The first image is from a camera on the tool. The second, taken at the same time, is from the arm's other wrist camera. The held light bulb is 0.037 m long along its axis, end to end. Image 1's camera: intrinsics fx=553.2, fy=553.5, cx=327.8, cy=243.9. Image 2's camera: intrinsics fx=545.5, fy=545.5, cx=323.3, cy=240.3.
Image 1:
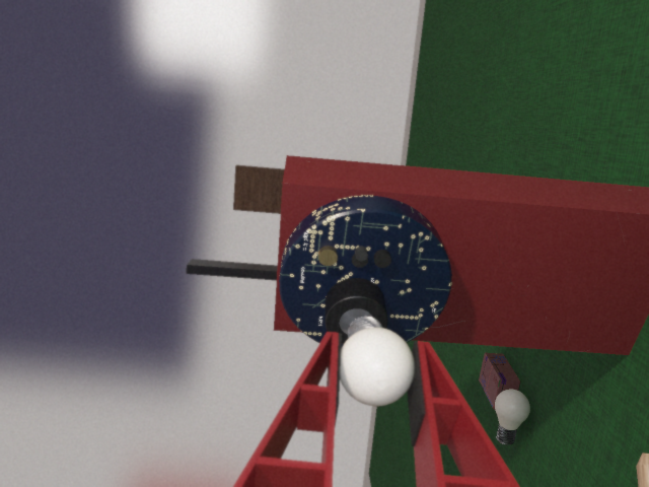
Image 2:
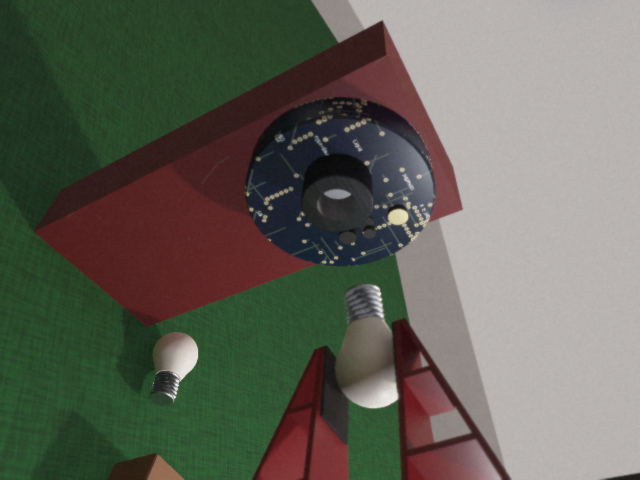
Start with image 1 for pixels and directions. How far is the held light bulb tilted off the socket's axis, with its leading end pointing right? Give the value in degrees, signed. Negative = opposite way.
-4.4
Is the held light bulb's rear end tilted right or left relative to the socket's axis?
right
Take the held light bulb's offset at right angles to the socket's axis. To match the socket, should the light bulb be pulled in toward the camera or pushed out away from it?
Pushed out
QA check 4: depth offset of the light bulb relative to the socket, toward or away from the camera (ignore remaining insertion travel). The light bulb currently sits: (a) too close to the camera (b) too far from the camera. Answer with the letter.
a
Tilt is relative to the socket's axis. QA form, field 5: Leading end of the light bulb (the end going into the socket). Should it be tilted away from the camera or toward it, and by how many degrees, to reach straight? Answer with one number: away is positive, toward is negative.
-16.0°
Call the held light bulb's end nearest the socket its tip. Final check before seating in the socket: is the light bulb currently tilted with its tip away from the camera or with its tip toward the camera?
It is tilted with its tip 16.0° away from the camera.
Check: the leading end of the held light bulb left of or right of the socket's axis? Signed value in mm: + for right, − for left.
3
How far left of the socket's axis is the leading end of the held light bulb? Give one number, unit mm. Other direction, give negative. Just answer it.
-3
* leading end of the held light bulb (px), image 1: (364, 331)
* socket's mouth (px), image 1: (356, 322)
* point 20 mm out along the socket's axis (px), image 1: (359, 357)
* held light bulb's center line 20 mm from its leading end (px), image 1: (373, 357)
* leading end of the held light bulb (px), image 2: (361, 291)
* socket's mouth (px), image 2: (337, 205)
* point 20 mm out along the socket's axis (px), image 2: (335, 245)
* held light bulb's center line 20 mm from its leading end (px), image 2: (369, 350)
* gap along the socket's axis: 26 mm
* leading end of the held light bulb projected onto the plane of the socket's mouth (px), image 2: (360, 236)
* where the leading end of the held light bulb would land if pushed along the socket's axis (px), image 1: (360, 287)
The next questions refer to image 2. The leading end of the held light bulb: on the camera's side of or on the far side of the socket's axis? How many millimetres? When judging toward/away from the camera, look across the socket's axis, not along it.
14 mm to the far side
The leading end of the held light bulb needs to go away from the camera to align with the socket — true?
no
